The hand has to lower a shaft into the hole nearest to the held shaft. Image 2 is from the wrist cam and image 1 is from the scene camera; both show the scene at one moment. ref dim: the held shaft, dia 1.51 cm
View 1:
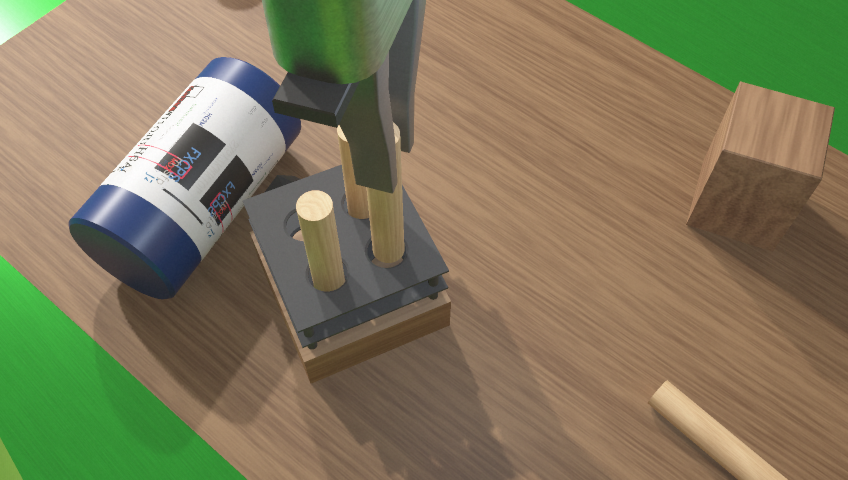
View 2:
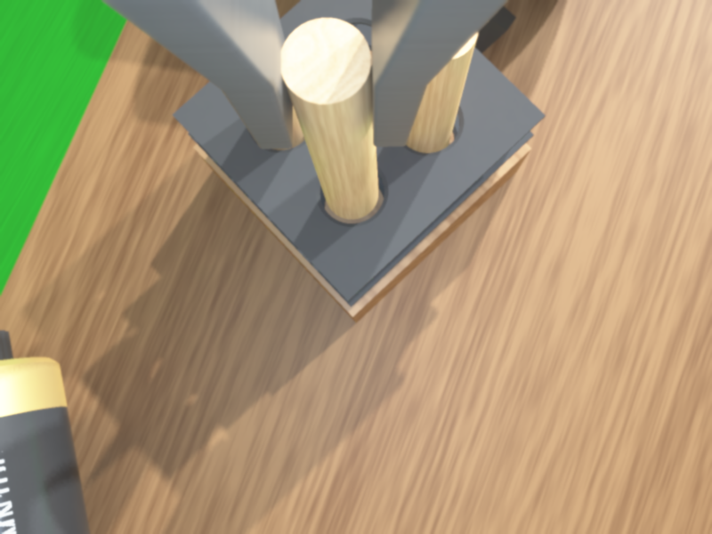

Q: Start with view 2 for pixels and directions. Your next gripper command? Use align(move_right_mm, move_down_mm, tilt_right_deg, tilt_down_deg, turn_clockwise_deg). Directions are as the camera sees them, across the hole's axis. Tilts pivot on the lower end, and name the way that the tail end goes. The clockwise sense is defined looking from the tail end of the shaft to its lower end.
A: align(0.0, -1.0, 0, 0, 0)
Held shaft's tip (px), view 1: (388, 249)
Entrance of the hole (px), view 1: (386, 250)
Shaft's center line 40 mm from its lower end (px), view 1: (385, 202)
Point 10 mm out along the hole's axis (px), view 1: (385, 239)
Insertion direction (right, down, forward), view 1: [0.00, 0.52, 0.85]
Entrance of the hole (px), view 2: (351, 191)
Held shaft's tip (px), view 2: (351, 193)
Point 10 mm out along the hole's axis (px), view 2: (350, 181)
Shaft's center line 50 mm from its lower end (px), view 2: (340, 136)
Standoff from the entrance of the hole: 1 mm
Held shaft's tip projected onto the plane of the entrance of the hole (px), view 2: (352, 194)
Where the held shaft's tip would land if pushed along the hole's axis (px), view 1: (388, 250)
